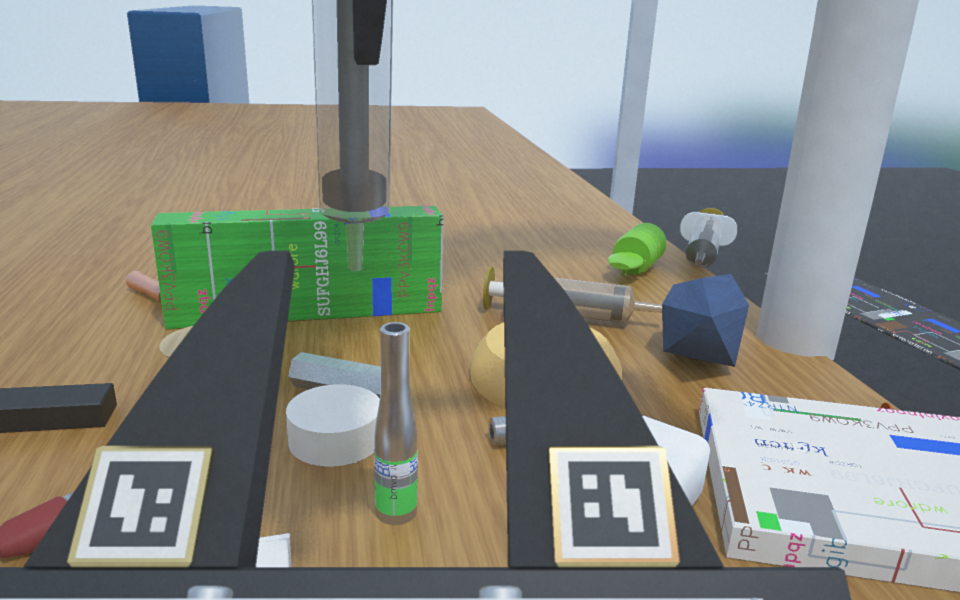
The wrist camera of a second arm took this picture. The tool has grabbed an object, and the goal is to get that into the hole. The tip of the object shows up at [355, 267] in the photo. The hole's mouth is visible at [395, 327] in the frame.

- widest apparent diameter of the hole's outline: 21 px
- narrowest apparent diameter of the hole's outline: 9 px
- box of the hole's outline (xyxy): [384, 323, 405, 332]
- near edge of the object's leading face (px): [355, 271]
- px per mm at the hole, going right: 3.3
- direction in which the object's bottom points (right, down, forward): [-0.08, 0.85, 0.51]
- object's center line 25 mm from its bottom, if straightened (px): [352, 187]
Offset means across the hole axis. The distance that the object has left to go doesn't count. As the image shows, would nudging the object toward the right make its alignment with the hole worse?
No
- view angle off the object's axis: 61 deg
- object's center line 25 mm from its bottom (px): [354, 191]
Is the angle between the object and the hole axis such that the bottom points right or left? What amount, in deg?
1 deg left
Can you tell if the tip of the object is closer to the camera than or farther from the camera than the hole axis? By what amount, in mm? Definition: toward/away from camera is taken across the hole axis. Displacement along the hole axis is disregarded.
7.8 mm farther
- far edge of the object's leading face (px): [355, 264]
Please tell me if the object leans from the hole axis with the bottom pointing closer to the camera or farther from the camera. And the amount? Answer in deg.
9 deg farther
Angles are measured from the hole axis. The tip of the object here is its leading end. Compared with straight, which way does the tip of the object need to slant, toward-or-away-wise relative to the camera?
Toward the camera
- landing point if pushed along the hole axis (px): [356, 318]
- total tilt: 9 deg
